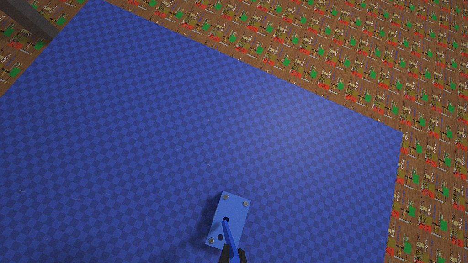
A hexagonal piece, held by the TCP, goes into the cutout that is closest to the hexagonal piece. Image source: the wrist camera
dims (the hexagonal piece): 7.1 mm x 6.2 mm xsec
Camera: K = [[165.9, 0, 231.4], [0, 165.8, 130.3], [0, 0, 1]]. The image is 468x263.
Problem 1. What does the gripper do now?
Tilt the hexagonal piece's tail end 2 degrees left, pivoting on its tip. Move the hexagonal piece 0.0025 m right and 0.0009 m down in the image. Then guide it straight in.
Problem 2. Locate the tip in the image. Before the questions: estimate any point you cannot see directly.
[224, 222]
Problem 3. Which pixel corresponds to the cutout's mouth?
[225, 220]
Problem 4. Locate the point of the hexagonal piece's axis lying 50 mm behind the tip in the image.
[229, 241]
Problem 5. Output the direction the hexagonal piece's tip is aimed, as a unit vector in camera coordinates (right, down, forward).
[-0.13, 0.22, 0.97]
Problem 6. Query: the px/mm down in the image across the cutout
0.9
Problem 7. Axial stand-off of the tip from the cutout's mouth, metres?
Can't tell exactly at this size: probably 0.0060 to 0.0300 m. A closer look would settle it.
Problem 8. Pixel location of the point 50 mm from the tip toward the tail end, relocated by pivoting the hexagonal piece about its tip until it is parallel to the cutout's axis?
[227, 240]
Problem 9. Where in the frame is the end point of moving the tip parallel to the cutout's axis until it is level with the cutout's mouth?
[223, 219]
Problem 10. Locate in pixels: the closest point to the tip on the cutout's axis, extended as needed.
[226, 223]
